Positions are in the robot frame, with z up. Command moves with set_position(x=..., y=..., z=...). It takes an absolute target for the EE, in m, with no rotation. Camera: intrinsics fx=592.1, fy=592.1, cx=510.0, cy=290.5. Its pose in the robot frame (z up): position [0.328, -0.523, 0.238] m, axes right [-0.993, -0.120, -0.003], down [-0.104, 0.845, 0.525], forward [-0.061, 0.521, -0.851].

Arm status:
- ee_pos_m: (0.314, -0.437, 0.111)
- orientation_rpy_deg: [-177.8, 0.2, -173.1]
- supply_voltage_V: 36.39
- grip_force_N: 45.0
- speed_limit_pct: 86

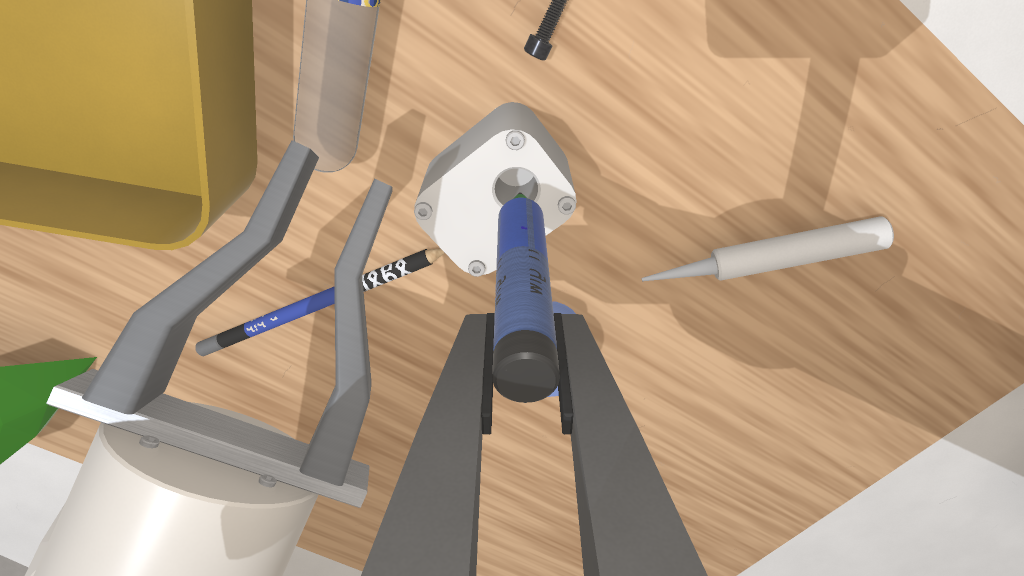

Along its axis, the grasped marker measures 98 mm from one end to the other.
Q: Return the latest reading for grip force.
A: 45.0 N
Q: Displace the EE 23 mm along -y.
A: set_position(x=0.314, y=-0.460, z=0.111)
